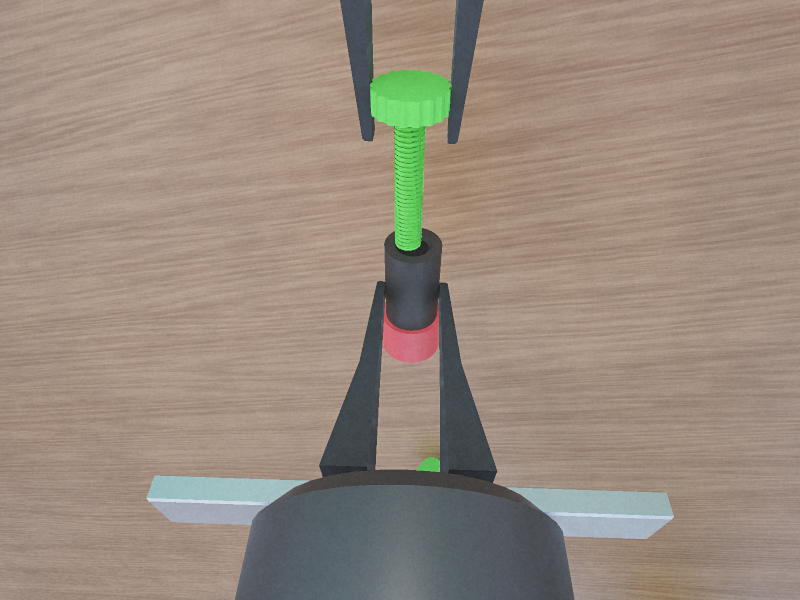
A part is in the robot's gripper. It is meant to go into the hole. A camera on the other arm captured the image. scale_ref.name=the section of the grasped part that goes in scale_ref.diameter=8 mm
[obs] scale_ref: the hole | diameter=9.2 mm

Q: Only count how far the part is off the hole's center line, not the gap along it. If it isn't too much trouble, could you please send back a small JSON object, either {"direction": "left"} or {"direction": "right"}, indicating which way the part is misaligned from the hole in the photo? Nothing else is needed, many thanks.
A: {"direction": "left"}

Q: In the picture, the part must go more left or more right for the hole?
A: More right

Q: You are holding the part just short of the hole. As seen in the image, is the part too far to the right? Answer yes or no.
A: No

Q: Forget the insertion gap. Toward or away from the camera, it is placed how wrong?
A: Too much toward the camera

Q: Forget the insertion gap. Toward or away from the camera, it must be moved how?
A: Away from the camera

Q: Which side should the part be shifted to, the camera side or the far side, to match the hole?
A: The far side, 0.9 mm.
